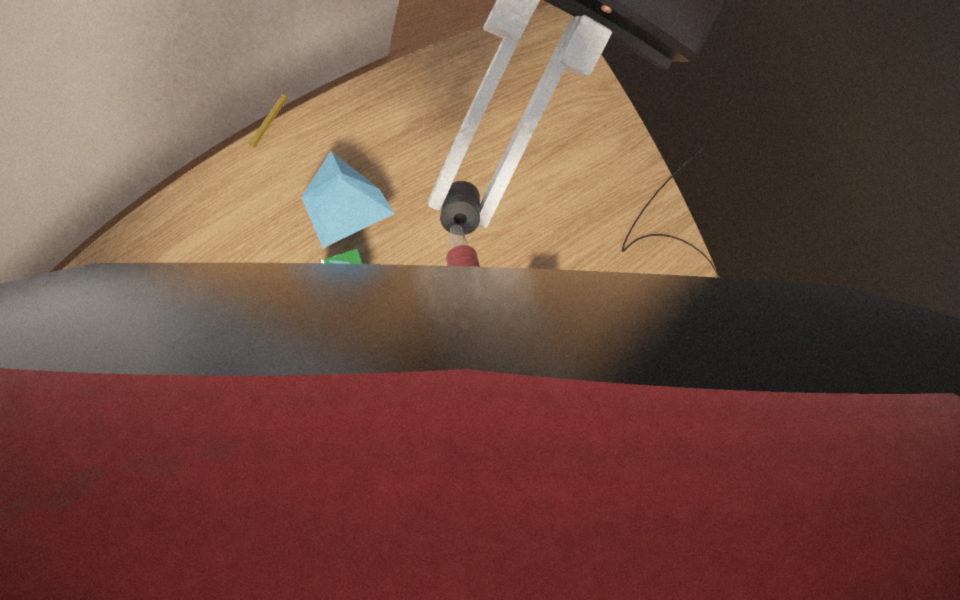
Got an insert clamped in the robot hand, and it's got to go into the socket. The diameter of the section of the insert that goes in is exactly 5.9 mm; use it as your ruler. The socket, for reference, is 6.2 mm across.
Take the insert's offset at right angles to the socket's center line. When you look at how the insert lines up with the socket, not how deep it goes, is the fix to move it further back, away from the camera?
No
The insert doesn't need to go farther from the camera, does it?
No, it doesn't.
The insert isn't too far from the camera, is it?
Yes, it is.
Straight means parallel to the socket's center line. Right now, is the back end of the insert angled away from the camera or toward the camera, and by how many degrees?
Away from the camera, 4 degrees
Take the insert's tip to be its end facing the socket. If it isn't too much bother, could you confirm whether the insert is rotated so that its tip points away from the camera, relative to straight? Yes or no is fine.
No
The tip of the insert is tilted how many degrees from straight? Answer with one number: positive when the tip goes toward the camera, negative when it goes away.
+4°
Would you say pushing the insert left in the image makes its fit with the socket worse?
Yes
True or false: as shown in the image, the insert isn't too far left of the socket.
False
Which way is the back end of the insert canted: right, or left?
It's canted right.
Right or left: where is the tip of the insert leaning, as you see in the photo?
left
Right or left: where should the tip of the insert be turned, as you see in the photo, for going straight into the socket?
right
